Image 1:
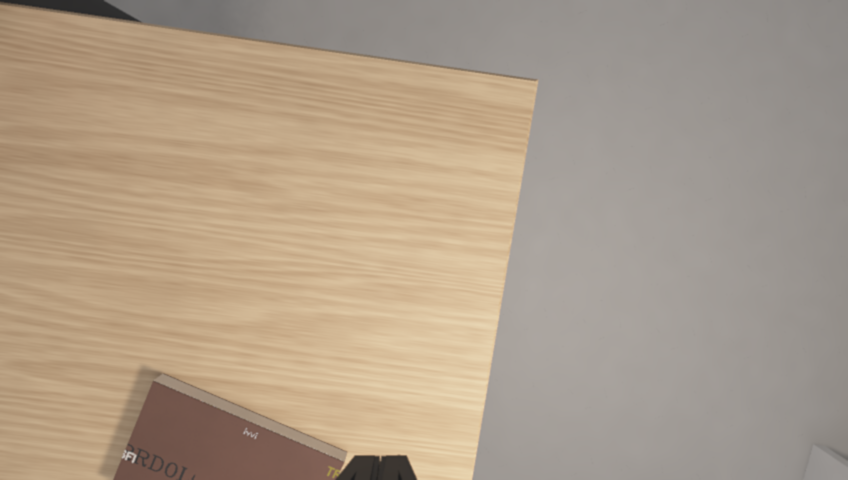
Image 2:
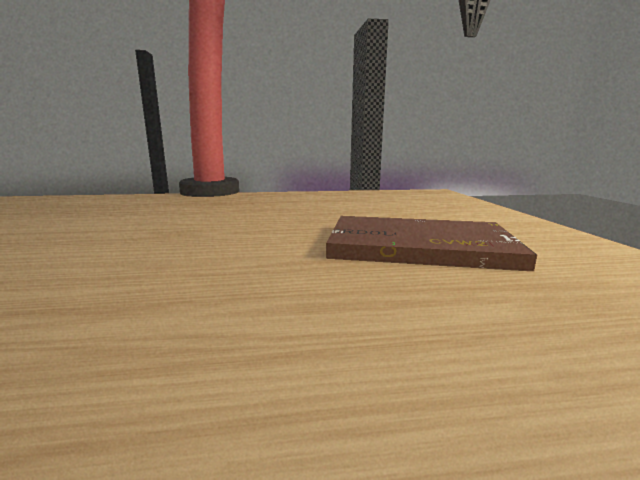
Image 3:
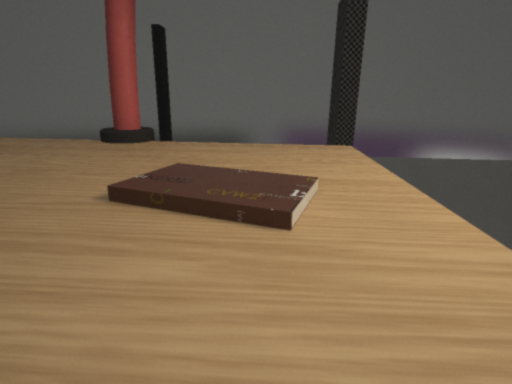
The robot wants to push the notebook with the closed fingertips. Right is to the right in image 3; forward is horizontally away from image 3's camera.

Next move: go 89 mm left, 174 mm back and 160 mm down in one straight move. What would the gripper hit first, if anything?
Nothing
